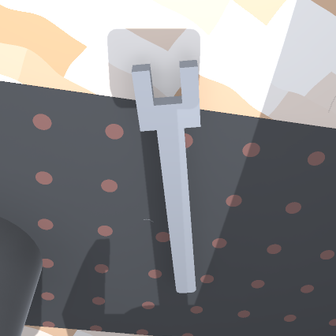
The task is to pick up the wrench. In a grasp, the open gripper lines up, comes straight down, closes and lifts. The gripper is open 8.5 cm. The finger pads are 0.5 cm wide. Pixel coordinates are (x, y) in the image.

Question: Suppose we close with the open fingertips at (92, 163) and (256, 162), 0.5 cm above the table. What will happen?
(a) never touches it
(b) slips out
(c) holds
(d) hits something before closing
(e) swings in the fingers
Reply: c
